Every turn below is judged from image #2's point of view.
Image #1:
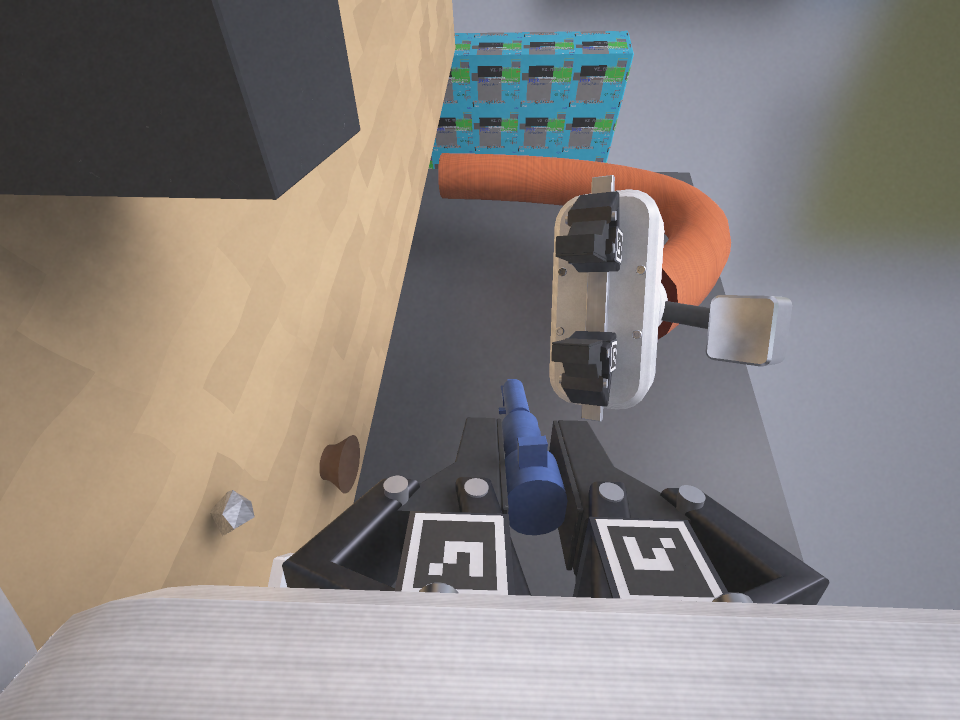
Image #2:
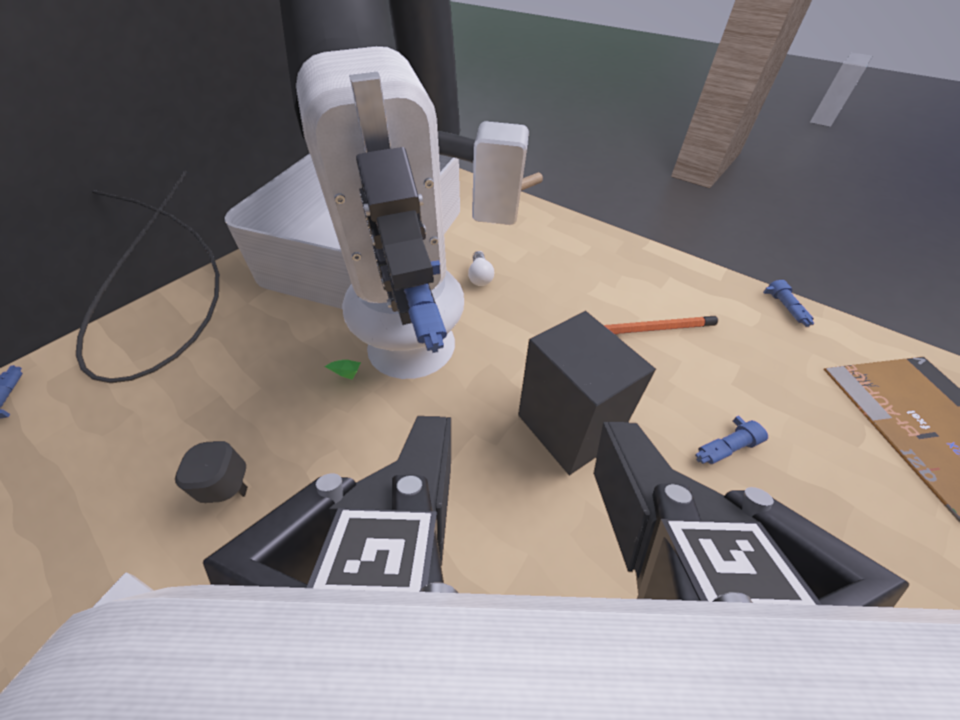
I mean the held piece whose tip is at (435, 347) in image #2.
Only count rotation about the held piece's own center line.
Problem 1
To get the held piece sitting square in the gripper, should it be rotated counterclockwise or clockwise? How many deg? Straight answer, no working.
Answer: counterclockwise, 5°
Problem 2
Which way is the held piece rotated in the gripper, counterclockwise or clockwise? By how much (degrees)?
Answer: clockwise, 5°
